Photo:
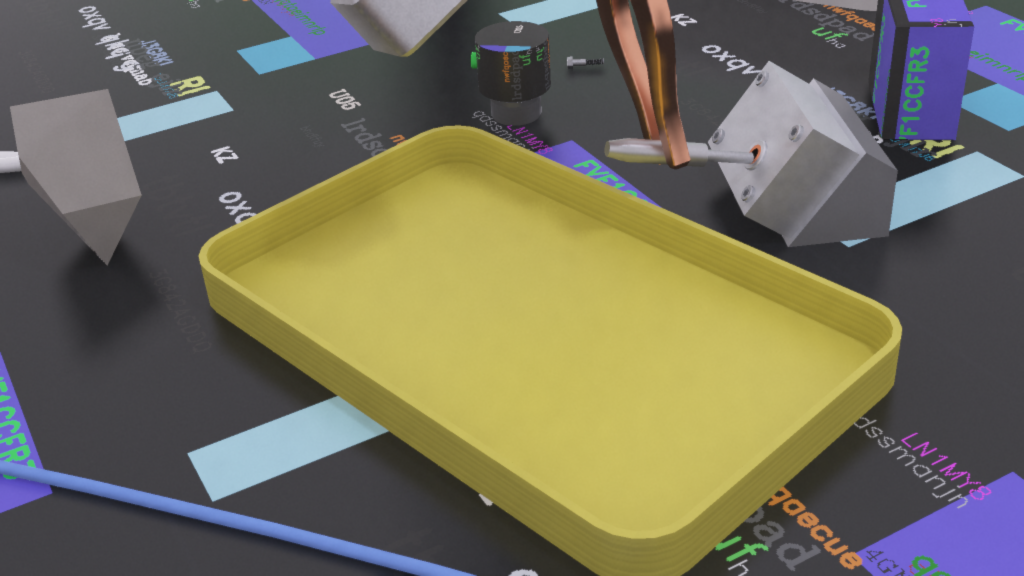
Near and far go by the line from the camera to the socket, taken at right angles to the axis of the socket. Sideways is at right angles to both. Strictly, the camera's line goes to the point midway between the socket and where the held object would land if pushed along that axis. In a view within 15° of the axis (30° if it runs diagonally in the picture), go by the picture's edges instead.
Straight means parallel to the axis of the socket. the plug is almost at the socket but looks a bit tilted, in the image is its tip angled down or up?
its tip is angled up.
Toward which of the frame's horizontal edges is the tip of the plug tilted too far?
Toward the top edge
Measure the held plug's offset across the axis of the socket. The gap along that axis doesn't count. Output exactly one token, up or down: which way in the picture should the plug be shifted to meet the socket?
up
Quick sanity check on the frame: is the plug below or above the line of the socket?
Below
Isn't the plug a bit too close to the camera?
Yes
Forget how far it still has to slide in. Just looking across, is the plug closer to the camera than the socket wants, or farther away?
closer
